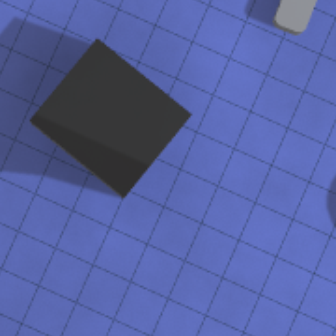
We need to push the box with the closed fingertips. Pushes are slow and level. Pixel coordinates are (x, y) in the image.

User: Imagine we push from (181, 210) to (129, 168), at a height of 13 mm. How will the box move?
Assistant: It slides, and turns clockwise by about 15° (seen from above).

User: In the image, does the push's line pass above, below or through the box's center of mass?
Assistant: Below it
